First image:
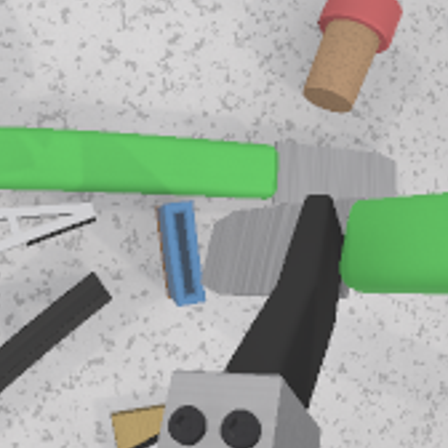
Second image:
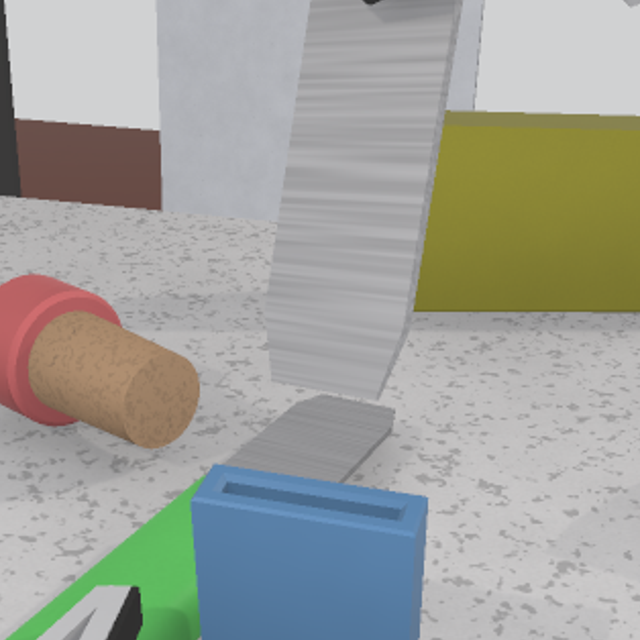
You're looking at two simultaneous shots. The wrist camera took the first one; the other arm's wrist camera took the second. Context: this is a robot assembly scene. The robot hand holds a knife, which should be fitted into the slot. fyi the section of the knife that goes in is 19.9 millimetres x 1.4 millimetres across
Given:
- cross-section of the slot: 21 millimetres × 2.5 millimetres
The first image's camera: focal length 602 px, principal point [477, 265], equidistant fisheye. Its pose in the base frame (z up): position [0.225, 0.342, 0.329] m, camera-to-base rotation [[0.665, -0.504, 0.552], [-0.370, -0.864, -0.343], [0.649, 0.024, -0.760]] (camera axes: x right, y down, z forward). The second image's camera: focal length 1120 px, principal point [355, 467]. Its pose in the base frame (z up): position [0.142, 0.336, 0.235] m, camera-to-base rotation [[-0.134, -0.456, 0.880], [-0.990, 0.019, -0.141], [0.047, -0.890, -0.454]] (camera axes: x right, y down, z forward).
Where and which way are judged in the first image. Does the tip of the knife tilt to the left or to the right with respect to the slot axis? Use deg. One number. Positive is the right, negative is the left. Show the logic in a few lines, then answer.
Tip at [208, 253]
50 mm back along its center line: [370, 246]
If it were straight, that would be at [248, 260]
The difference has a component of 133.7 px to the right
At about 5.46 px/mm, that's 133.7 / 5.46 = 24.5 mm
Its back end leans asin(24.5 / 50) = 29° that way, so its tip points to the left
Final answer: -29
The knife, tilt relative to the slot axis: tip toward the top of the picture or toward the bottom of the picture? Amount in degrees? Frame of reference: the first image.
Down, 2°
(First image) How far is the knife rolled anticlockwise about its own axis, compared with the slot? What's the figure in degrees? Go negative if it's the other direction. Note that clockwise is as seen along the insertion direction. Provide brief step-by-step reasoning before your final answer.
Across its tip, its midline runs from [201, 283] to [215, 223]
Matched to the slot, that would run from [212, 284] to [204, 221]
So it's rolled about 26° clockwise
Final answer: -26
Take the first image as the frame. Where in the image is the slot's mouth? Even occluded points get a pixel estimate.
[184, 253]
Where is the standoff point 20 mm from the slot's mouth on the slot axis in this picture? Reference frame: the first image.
[192, 255]
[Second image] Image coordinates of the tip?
[323, 390]
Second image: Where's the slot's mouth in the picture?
[309, 496]
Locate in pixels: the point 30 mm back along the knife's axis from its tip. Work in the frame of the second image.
[364, 121]
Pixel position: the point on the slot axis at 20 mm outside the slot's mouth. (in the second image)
[308, 341]
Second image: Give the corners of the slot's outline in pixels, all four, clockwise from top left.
[226, 476], [401, 504], [397, 516], [219, 488]
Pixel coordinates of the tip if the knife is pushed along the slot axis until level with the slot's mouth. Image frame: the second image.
[323, 474]
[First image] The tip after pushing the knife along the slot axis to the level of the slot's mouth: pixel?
[202, 252]
